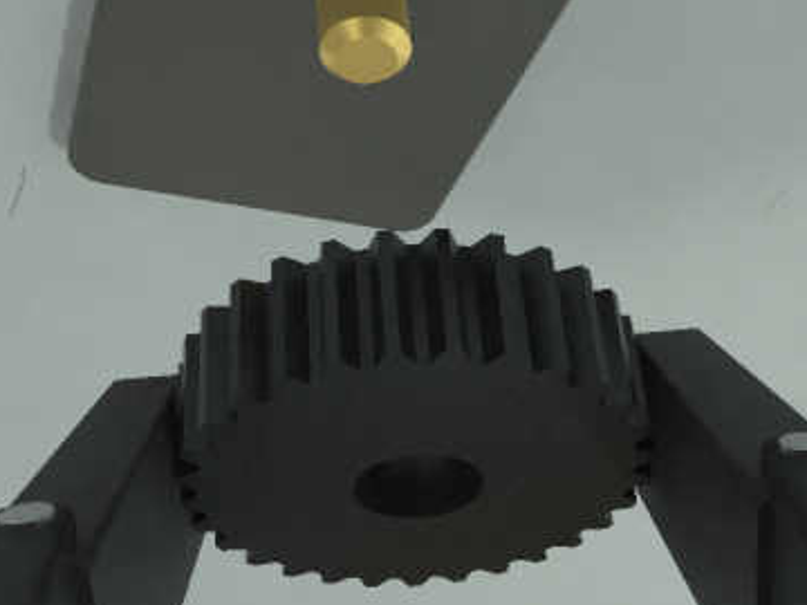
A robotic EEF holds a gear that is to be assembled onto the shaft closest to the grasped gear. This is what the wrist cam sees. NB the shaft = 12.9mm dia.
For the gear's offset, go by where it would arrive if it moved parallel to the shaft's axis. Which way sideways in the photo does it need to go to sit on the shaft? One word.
left
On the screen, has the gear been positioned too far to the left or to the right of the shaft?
It has been positioned too far to the right.
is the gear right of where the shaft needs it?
yes
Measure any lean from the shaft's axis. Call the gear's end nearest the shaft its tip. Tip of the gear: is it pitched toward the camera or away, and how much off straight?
Away, 4°
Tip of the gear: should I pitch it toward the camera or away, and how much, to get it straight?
Toward, 4°
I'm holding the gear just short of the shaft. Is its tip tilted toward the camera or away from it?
Away from the camera.
